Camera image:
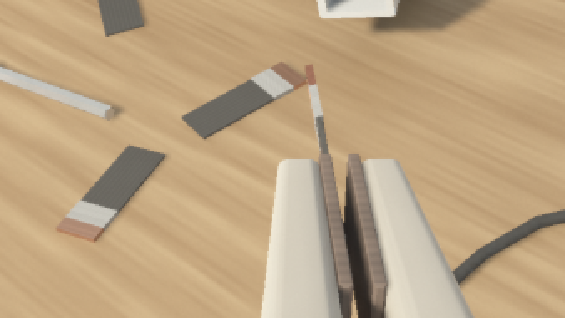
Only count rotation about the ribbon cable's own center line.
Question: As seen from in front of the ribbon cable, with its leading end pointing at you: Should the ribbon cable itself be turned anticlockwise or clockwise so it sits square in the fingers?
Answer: Anticlockwise
